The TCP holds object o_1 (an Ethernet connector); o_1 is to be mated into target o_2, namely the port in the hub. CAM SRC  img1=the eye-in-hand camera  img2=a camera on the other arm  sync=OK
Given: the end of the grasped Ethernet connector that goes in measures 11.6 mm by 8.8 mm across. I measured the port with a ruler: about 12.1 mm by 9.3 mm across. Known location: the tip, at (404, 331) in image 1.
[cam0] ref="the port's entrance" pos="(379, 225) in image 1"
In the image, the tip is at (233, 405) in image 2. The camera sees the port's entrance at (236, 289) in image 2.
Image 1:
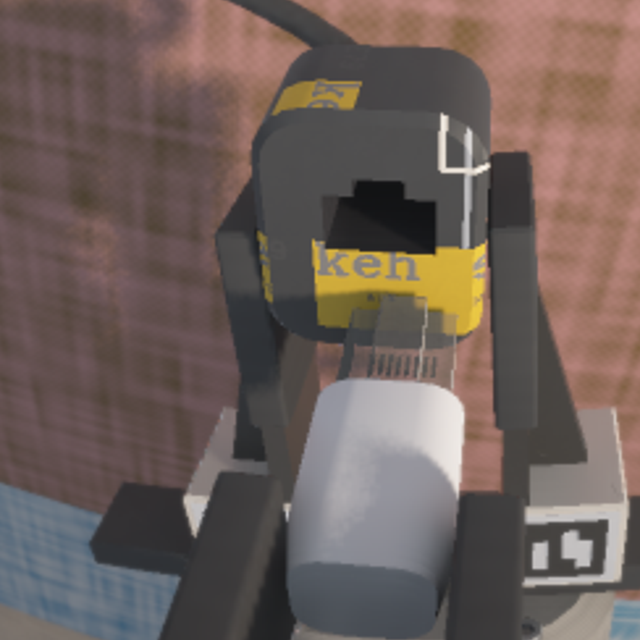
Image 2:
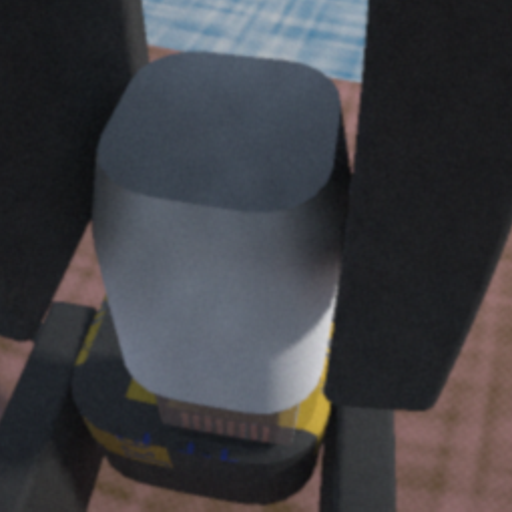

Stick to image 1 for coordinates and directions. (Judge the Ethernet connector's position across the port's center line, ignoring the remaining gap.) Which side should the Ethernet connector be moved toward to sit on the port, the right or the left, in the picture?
left
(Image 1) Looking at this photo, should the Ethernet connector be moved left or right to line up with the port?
It should be moved left.
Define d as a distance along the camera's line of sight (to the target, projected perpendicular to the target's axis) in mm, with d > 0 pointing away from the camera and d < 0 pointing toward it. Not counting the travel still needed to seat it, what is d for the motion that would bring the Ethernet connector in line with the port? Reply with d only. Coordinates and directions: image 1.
-13
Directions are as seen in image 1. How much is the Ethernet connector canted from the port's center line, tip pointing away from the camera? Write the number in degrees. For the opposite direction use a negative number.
1
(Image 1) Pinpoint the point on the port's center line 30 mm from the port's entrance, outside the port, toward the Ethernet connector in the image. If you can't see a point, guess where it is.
(330, 438)
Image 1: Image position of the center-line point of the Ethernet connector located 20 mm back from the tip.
(385, 463)
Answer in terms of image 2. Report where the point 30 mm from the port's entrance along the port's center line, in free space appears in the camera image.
(224, 72)
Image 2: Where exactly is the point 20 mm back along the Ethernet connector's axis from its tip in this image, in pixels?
(229, 291)
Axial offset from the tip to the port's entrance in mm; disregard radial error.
1 mm
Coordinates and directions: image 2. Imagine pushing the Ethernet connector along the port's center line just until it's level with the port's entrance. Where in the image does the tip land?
(234, 410)
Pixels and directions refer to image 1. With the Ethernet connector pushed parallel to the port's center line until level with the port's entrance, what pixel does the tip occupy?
(405, 325)
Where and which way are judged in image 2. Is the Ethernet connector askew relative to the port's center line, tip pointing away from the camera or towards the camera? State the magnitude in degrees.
1° towards
